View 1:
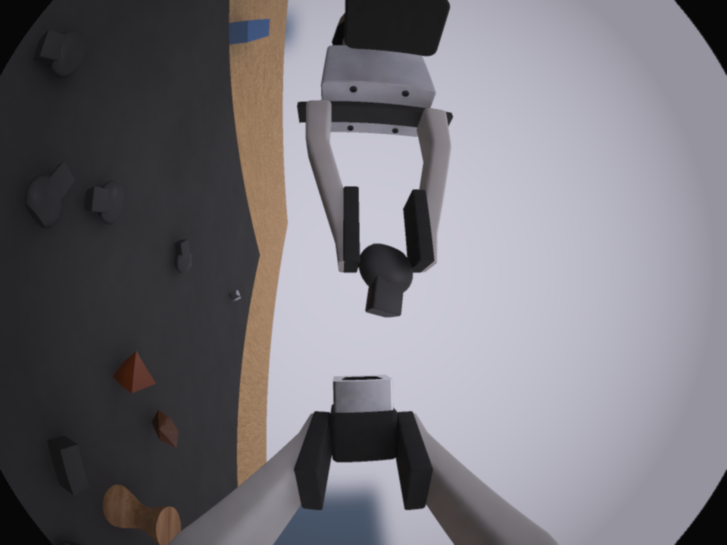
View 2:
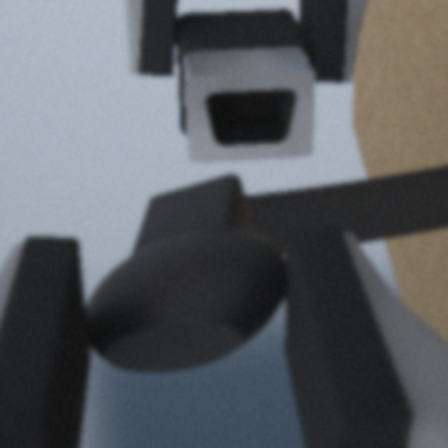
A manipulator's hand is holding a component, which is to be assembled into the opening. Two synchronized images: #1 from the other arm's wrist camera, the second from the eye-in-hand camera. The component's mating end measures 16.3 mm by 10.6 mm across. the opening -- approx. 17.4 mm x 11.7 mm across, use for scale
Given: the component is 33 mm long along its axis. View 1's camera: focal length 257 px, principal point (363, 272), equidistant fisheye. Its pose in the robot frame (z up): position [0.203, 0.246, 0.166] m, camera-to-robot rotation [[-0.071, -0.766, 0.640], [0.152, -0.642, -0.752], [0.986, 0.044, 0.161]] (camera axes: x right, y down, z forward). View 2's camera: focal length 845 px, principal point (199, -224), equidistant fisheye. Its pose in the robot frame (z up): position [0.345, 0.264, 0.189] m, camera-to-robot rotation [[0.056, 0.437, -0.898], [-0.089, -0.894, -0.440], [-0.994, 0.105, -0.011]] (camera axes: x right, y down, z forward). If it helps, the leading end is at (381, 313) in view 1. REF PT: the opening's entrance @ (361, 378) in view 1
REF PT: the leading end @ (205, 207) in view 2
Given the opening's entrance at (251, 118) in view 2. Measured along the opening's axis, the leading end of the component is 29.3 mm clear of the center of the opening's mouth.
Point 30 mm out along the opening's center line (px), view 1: (359, 312)
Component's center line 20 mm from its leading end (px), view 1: (386, 274)
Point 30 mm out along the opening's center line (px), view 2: (268, 194)
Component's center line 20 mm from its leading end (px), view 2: (186, 286)
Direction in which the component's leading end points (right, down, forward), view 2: [0.14, -0.14, 0.98]
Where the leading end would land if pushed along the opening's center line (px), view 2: (198, 130)
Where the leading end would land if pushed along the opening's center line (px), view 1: (383, 376)
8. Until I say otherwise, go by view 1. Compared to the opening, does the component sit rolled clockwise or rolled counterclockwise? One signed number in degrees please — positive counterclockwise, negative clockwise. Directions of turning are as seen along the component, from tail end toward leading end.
24
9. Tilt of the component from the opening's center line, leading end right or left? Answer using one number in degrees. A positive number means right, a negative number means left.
-9
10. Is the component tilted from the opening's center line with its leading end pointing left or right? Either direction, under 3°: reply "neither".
Left
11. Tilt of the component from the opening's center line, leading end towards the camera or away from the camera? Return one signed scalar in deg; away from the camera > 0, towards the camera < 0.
-7
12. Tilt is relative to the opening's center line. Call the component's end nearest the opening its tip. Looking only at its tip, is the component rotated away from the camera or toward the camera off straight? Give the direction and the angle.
Toward the camera, 7°
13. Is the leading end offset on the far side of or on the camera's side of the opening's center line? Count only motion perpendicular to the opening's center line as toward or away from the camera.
Far side
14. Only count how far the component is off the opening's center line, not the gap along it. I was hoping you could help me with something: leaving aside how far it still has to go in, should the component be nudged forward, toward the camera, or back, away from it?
forward
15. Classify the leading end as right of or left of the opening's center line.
Right
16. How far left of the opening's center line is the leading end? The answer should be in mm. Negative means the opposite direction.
-9.9
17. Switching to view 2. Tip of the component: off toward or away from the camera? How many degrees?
Toward, 4°
